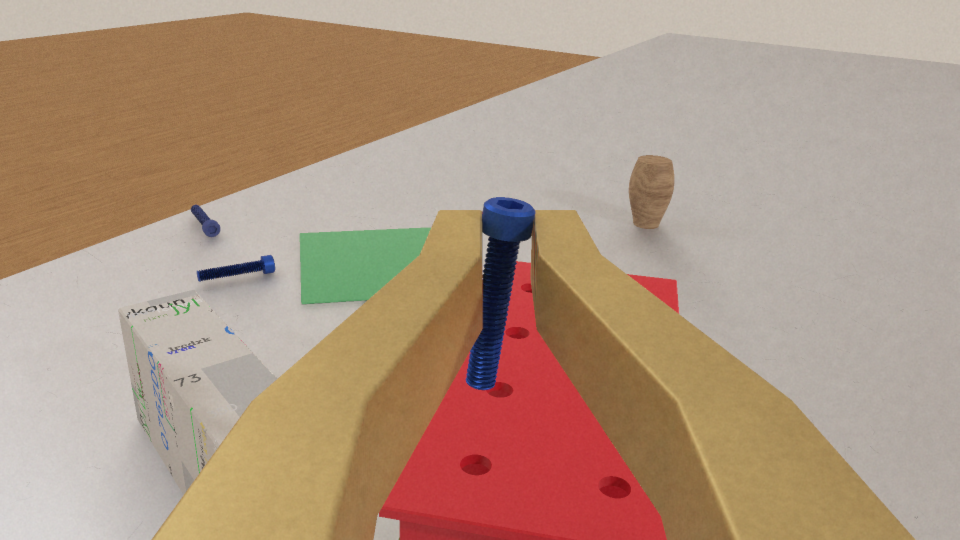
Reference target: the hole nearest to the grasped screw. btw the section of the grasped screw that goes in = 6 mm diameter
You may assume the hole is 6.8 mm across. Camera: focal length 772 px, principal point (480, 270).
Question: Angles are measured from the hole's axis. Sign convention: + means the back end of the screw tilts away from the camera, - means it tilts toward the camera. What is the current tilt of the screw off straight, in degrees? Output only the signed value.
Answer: +2
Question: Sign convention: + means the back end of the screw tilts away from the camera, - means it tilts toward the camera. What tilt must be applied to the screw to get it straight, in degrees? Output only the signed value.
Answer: -2
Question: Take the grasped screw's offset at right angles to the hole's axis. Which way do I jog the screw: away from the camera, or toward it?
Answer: away
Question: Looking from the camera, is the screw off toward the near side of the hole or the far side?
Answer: Near side
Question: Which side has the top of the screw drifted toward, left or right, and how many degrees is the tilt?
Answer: Right, 6°
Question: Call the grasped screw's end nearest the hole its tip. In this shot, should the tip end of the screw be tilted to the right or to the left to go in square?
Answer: It should be tilted to the right.
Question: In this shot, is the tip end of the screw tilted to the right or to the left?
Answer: It's tilted to the left.
